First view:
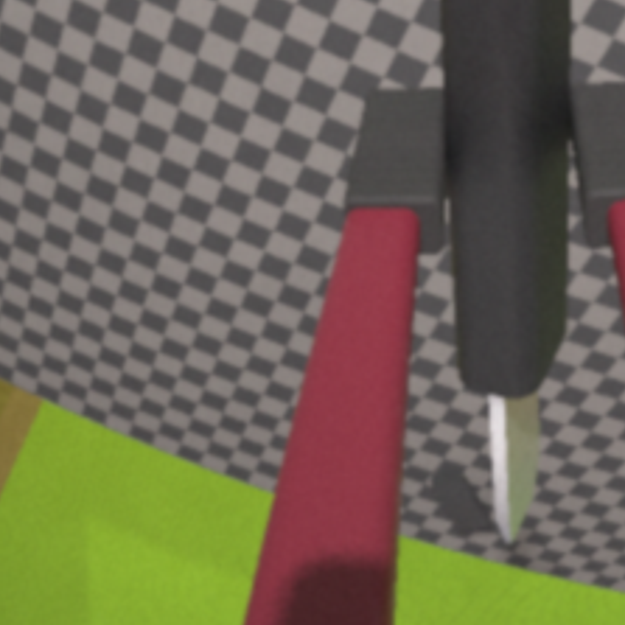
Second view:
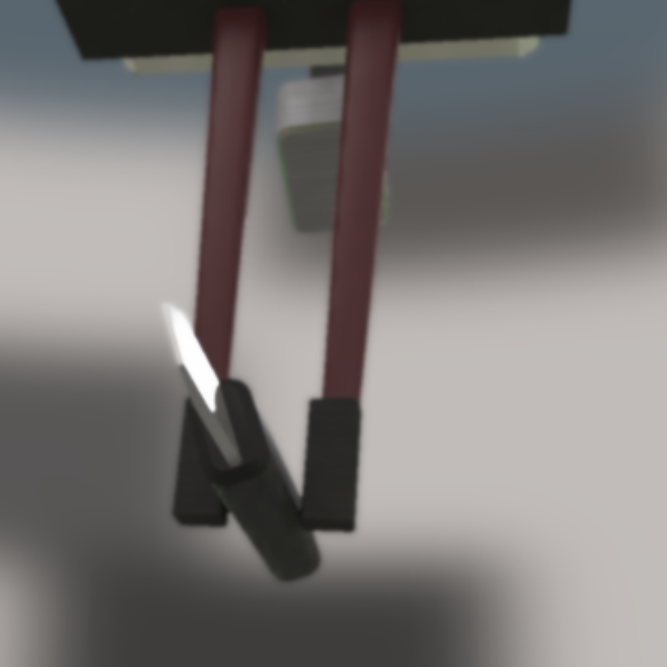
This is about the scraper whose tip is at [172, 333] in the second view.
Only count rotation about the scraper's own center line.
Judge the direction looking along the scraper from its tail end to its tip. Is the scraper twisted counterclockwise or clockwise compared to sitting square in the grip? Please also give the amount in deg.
21° clockwise
